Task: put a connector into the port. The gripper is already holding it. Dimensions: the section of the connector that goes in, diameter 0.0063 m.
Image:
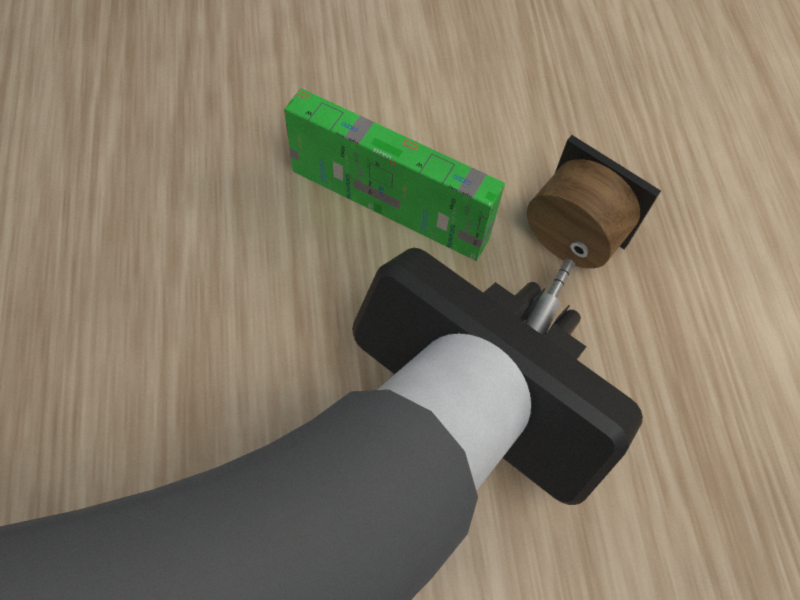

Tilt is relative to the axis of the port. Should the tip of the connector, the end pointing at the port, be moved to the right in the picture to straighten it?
Yes
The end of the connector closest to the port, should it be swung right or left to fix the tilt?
It should be swung right.
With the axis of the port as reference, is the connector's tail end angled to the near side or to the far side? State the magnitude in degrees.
near side, 4°
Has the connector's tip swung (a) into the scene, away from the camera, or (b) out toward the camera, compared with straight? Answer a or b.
a
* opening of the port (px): (578, 250)
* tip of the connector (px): (570, 261)
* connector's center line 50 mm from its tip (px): (535, 328)
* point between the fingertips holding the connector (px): (546, 312)
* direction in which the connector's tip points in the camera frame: [0.48, -0.75, 0.45]
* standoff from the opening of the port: 9.2 mm
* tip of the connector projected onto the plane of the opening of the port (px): (578, 250)
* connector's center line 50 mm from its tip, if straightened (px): (520, 322)
